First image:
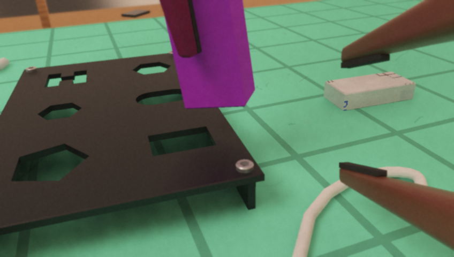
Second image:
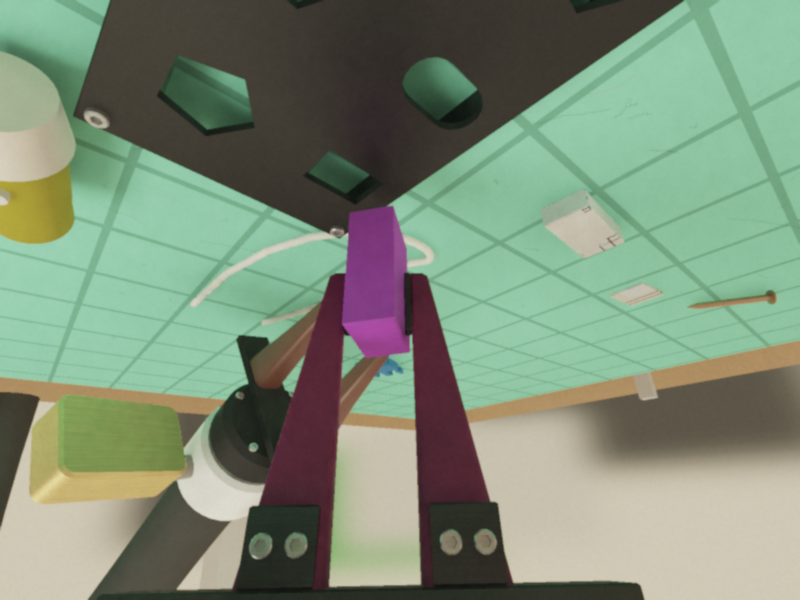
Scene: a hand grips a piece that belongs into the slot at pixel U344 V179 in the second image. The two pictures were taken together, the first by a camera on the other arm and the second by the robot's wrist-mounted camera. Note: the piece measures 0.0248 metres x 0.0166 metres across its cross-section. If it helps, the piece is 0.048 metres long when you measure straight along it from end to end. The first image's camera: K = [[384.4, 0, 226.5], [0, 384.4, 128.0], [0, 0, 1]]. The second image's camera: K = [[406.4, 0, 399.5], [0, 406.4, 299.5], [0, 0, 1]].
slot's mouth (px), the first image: (181, 140)
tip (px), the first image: (221, 100)
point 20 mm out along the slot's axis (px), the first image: (176, 95)
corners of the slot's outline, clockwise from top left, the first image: (147, 135), (206, 126), (216, 144), (152, 156)
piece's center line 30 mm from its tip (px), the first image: (207, 25)
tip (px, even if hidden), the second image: (379, 230)
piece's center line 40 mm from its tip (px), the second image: (378, 318)
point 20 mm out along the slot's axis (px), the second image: (342, 223)
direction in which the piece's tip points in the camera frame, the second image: [-0.02, -0.84, 0.54]
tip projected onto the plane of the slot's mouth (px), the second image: (379, 199)
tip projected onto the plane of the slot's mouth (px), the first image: (222, 132)
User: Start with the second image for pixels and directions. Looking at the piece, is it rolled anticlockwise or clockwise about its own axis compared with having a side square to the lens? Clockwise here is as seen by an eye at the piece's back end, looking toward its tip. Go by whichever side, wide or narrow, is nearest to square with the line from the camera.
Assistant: anticlockwise
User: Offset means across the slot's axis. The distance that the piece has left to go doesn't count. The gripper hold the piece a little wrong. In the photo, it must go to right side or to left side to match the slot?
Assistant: Left side
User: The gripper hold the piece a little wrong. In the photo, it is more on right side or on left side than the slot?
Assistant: Right side
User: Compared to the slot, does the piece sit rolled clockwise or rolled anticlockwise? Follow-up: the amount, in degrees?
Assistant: clockwise, 33°
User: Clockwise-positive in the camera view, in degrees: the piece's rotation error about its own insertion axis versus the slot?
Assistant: 33°
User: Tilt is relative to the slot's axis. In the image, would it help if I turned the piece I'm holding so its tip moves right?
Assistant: No
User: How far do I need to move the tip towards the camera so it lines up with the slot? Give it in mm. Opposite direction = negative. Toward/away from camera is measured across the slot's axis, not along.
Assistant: +11.2
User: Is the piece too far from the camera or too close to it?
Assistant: Too far from the camera, by 11.2 mm.
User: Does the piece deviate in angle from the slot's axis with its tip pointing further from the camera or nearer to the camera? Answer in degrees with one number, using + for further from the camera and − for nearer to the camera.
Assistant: +8
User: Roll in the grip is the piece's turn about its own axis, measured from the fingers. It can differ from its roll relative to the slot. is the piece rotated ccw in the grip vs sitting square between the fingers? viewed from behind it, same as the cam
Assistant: yes
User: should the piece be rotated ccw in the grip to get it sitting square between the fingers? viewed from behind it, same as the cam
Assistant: no
